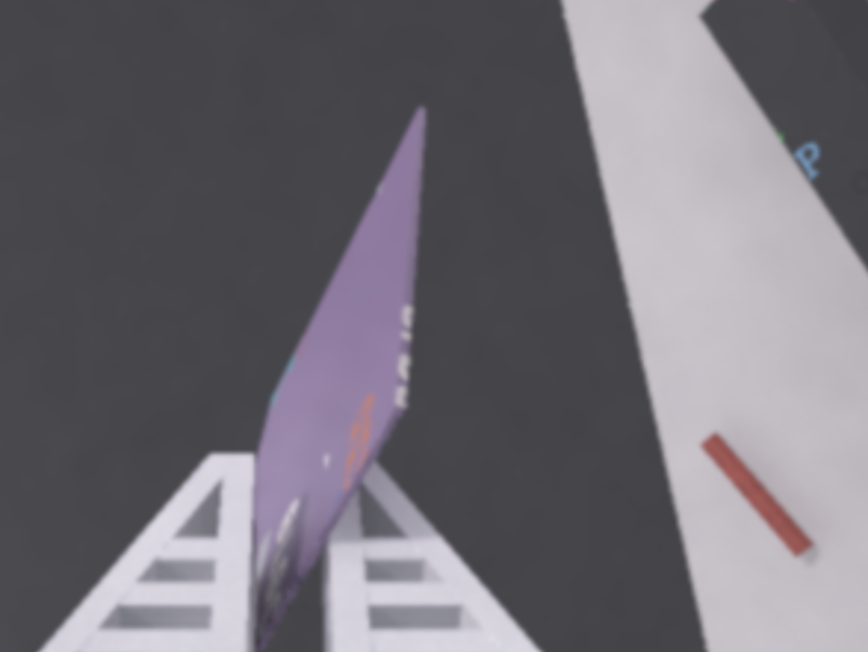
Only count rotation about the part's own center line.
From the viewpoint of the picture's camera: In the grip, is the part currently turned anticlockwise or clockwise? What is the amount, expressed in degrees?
clockwise, 24 degrees
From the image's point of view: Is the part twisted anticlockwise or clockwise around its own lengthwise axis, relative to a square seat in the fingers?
clockwise
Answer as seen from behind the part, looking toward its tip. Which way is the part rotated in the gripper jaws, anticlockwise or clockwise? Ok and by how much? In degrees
clockwise, 24 degrees
